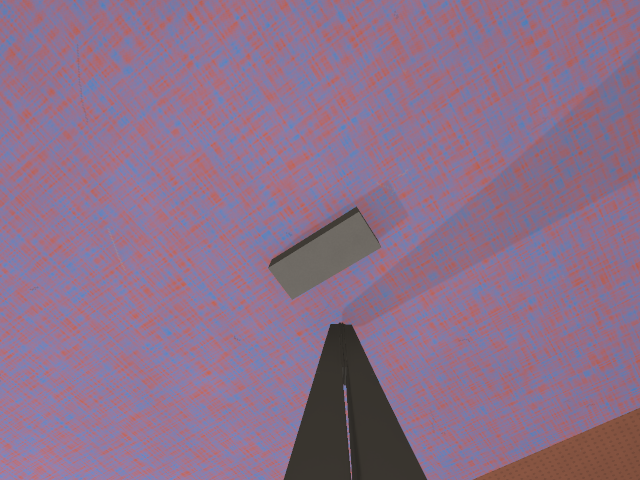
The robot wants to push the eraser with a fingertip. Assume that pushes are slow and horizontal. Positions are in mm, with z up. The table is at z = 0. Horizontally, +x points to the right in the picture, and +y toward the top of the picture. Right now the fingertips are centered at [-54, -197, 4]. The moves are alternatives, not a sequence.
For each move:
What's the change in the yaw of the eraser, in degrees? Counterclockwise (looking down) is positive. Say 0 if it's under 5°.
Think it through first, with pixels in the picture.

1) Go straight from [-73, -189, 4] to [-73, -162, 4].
Center of mass: [323, 253]
Path: [305, 317] to [305, 272]
Looking along the push, its line passes 10 mm left of the center of mass.
Pushing on the left turns it clockwise.
Answer: -22

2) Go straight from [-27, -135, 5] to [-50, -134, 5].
Center of mass: [323, 253]
Path: [400, 220] to [353, 219]
Looking along the push, its line passes 18 mm right of the center of mass.
Pushing on the right turns it counterclockwise.
Answer: 15

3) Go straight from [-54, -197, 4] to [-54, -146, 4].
Center of mass: [323, 253]
Path: [340, 330] to [344, 242]
Looking along the push, its line passes 10 mm right of the center of mass.
Pushing on the right turns it counterclockwise.
Answer: 28

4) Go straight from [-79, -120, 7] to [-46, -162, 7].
Center of mass: [323, 253]
Path: [290, 191] to [360, 274]
Looking along the push, its line passes 8 mm left of the center of mass.
Pushing on the left turns it clockwise.
Answer: -55

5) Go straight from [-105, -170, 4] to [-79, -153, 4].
Center of mass: [323, 253]
Path: [244, 284] to [293, 254]
Looking along the push, its line passes 7 mm left of the center of mass.
Pushing on the left turns it clockwise.
Answer: -14

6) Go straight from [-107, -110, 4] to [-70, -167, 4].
Center of mass: [323, 253]
Path: [229, 166] to [311, 279]
Looking along the push, its line passes 13 mm right of the center of mass.
Pushing on the right turns it counterclockwise.
Answer: 47

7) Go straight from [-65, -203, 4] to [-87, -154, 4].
Center of mass: [323, 253]
Path: [320, 339] to [278, 256]
Looking along the push, its line passes 22 mm left of the center of mass.
Pushing on the left turns it clockwise.
Answer: -41

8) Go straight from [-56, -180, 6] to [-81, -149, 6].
Center of mass: [323, 253]
Path: [338, 305] to [289, 249]
Looking along the push, its line passes 12 mm left of the center of mass.
Pushing on the left turns it clockwise.
Answer: -51
